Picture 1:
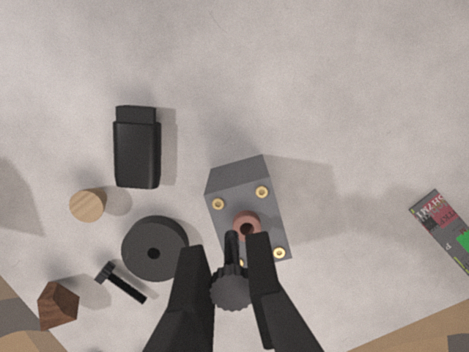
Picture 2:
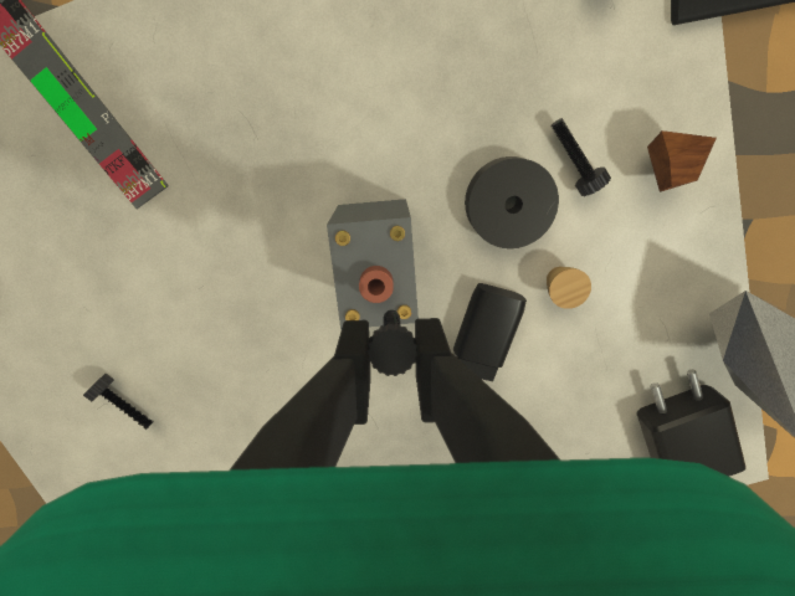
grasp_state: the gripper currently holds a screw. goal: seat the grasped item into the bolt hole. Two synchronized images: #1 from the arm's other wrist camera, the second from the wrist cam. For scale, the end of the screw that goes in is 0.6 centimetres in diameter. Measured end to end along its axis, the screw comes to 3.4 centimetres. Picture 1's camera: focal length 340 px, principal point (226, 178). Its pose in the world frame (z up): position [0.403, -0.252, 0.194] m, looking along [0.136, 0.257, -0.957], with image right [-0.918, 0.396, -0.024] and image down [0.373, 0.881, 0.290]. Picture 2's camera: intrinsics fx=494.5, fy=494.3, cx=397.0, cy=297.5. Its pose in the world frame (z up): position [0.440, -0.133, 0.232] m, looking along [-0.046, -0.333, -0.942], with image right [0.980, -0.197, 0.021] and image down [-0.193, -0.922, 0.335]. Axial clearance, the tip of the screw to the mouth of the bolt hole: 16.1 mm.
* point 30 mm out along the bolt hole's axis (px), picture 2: (374, 316)
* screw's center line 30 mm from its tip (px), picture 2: (392, 347)

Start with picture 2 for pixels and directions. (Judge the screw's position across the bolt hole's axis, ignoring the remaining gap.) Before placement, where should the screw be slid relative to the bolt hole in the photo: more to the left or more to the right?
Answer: It should be slid more to the left.

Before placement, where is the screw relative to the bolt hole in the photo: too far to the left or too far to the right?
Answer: It's too far to the right.
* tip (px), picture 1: (231, 235)
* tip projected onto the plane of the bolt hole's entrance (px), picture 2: (391, 301)
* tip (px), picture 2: (391, 317)

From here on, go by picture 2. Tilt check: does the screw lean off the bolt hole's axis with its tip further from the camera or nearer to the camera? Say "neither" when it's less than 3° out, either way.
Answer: further

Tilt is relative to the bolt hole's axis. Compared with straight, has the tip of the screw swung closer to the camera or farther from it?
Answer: farther
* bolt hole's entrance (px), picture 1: (246, 229)
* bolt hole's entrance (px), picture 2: (376, 287)
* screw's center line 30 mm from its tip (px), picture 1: (232, 284)
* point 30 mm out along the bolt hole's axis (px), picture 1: (249, 264)
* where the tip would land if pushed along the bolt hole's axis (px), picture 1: (232, 219)

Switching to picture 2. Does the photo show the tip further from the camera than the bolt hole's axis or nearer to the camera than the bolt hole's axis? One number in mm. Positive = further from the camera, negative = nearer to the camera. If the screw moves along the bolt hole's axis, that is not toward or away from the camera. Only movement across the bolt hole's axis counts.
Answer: 5.8

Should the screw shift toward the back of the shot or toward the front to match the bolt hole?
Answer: Toward the front

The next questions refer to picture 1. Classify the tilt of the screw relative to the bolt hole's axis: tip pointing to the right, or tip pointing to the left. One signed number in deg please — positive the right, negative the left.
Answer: -1

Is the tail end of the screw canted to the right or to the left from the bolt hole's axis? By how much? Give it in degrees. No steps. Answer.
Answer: right, 1°
